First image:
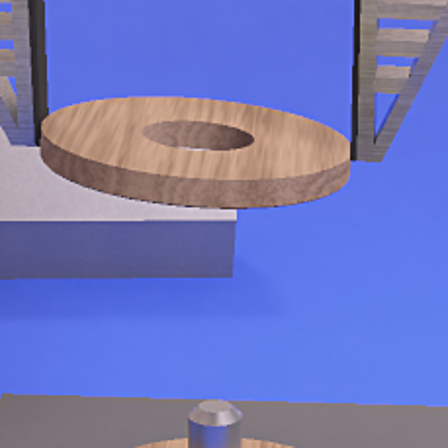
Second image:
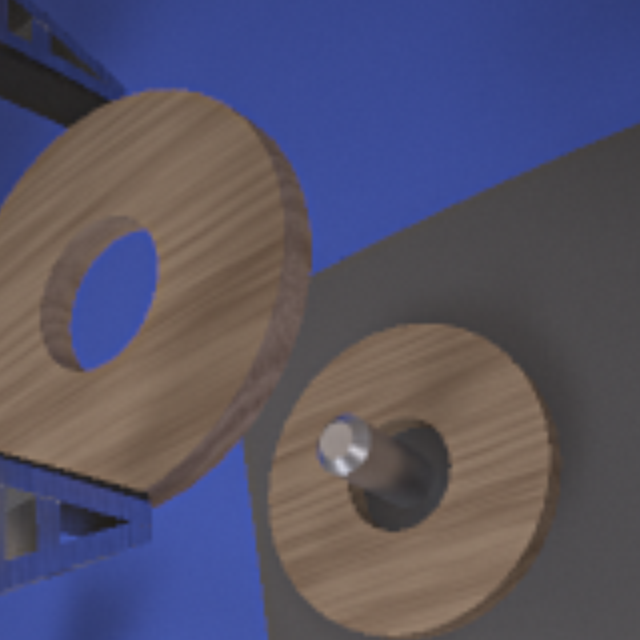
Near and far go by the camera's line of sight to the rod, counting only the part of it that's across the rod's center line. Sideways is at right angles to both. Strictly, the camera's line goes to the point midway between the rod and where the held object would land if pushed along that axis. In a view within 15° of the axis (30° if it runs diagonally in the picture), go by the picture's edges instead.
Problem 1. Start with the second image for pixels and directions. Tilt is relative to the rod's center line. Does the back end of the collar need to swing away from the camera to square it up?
Yes
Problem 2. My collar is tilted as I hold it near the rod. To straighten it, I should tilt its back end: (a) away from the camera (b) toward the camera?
a
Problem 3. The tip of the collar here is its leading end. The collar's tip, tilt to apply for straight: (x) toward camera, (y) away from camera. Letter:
x
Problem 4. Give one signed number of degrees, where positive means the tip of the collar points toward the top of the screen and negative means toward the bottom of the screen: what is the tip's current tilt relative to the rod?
2
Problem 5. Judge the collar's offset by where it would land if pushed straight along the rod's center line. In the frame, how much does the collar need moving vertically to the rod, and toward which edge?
3.3 mm, toward the bottom edge
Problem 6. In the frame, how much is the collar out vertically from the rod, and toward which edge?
3.3 mm, toward the top edge
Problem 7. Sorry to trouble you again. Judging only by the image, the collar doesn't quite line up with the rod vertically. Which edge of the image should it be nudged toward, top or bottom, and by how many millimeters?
Bottom, 3.3 mm
